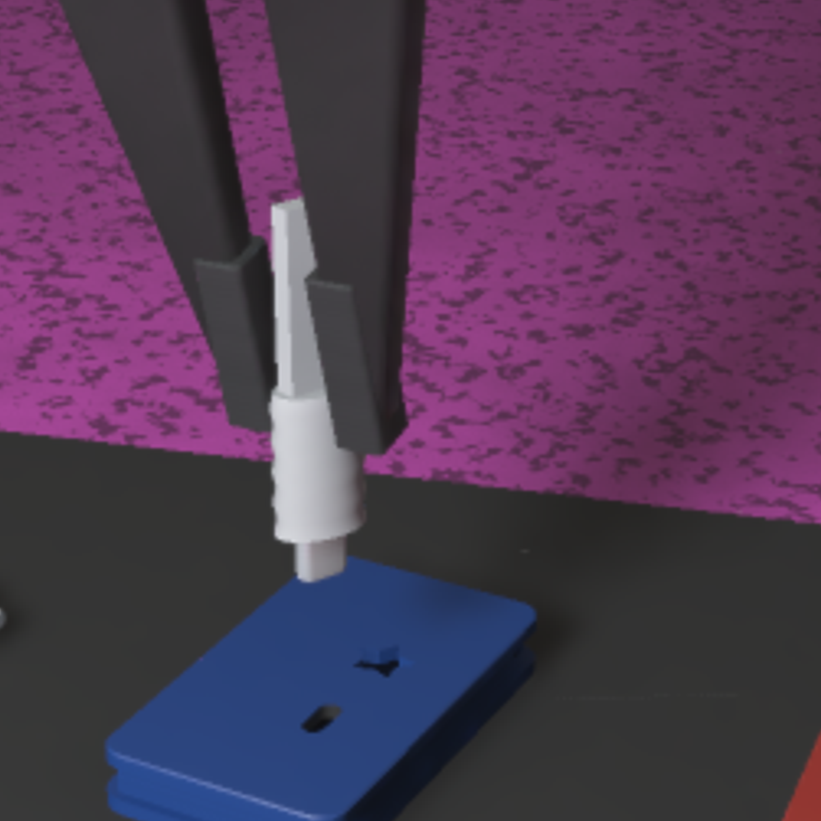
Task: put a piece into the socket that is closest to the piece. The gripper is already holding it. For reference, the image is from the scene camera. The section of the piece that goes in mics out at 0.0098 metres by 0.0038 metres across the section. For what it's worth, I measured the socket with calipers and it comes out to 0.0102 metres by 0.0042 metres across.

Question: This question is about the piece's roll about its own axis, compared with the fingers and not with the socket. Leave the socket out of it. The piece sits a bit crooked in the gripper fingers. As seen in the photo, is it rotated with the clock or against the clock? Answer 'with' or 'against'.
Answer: with
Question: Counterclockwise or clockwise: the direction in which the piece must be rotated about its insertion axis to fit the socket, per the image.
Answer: counterclockwise
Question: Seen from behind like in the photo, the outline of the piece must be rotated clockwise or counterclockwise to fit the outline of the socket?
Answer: counterclockwise
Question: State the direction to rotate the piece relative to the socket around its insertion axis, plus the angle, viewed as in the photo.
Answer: counterclockwise, 26°
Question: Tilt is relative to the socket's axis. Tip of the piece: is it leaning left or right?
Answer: Right.
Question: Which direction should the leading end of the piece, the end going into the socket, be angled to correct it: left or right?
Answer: left
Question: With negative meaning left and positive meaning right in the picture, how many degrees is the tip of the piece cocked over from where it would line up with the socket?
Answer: 2°
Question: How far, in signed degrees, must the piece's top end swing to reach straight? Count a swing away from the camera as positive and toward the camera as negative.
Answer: -3°
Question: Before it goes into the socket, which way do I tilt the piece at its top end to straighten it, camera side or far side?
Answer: Camera side
